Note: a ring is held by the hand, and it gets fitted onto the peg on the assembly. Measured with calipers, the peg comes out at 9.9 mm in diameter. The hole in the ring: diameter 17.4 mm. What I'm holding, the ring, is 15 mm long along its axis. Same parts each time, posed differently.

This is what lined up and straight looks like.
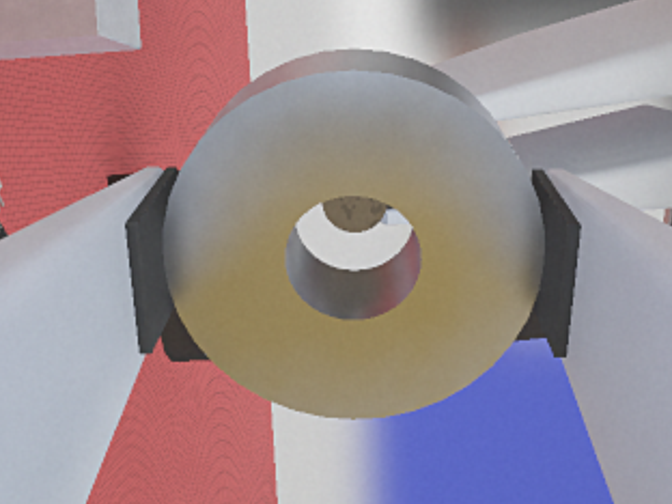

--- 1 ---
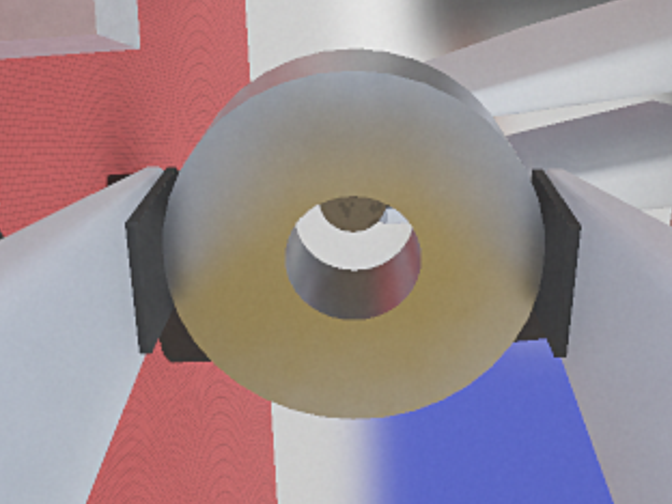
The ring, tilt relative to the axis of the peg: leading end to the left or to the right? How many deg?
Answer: 0 degrees
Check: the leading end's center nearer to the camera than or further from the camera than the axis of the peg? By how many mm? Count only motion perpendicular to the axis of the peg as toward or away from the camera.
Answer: further, 2.2 mm
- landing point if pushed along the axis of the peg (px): (354, 215)
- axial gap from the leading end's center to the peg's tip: 0.2 mm

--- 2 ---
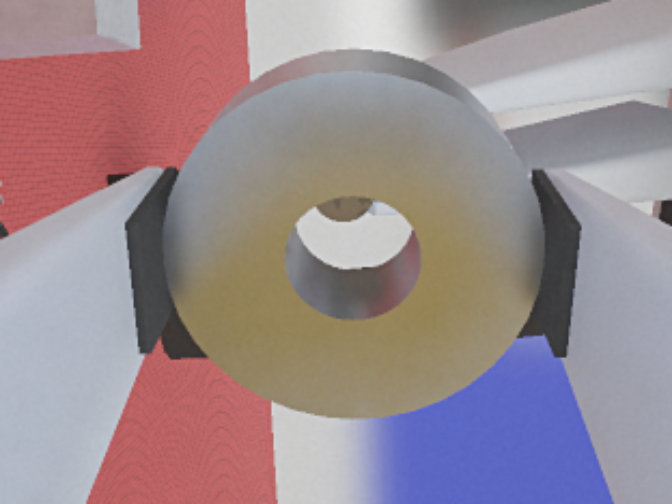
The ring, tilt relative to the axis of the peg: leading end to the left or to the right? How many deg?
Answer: 0 degrees
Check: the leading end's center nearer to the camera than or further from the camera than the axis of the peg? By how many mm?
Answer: 0.0 mm
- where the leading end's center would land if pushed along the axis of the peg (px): (355, 193)
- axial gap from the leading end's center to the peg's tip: 9.2 mm

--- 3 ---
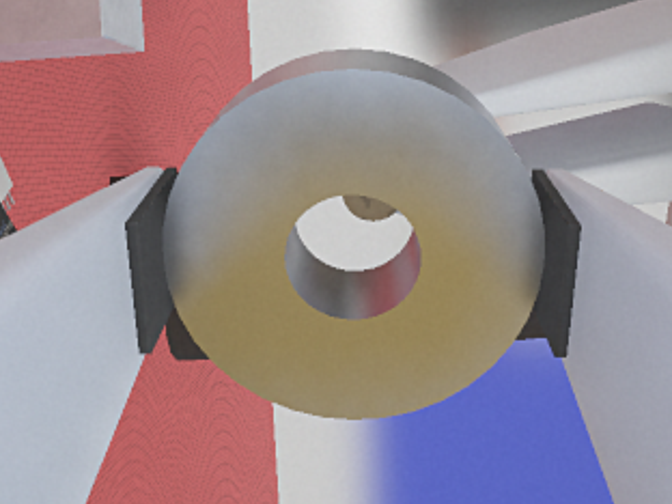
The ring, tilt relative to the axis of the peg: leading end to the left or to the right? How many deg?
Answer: 0 degrees
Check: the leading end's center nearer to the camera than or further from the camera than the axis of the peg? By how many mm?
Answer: nearer, 0.3 mm
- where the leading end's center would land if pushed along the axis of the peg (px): (355, 190)
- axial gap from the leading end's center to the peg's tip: 10.9 mm

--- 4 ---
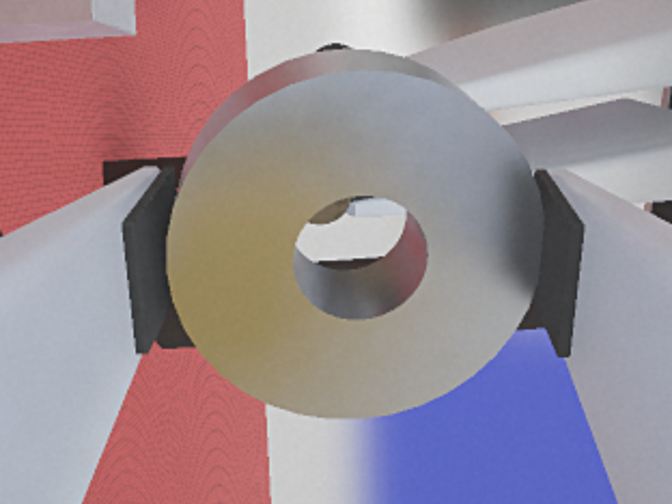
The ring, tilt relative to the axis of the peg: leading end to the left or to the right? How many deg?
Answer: left, 8 degrees
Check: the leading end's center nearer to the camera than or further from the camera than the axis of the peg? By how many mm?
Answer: further, 1.0 mm
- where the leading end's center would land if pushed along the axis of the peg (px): (347, 203)
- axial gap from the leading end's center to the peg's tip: 4.8 mm

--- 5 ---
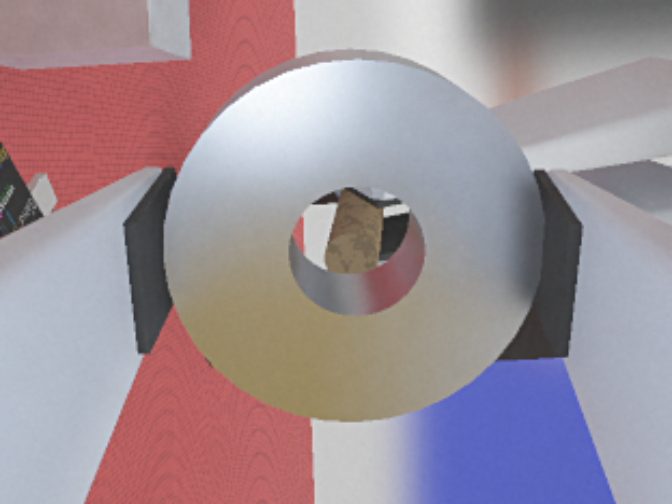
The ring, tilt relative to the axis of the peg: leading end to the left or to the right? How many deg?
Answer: left, 7 degrees
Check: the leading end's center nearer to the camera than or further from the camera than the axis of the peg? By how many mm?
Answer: nearer, 17.0 mm
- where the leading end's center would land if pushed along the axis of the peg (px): (359, 169)
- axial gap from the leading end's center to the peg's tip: 22.9 mm

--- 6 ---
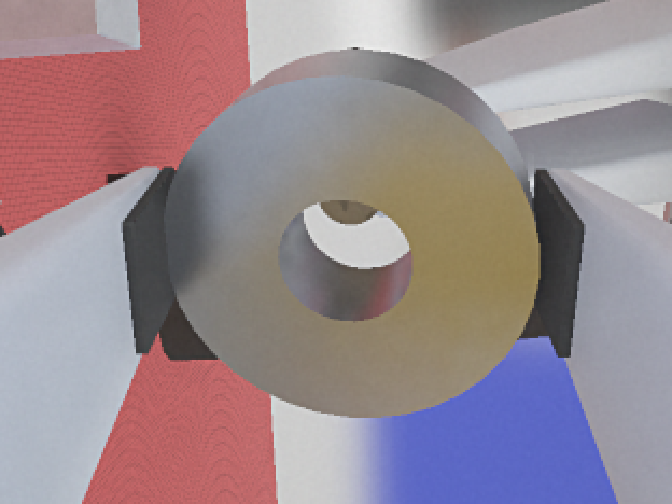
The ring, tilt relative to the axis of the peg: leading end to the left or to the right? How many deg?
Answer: right, 8 degrees
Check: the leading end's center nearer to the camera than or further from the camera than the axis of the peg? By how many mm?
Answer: further, 1.5 mm
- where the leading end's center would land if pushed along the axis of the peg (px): (361, 204)
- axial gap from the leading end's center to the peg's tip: 4.3 mm

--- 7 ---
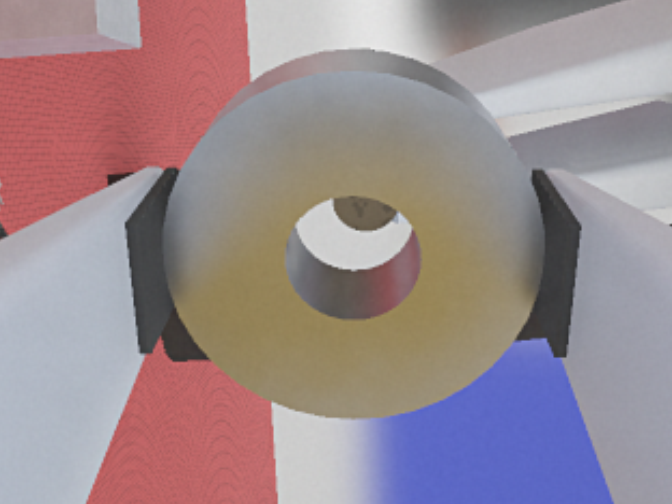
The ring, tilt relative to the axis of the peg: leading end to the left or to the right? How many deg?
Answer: 0 degrees
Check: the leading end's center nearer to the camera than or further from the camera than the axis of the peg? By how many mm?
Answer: further, 2.0 mm
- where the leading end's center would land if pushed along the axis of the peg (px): (354, 213)
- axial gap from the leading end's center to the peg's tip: 1.1 mm
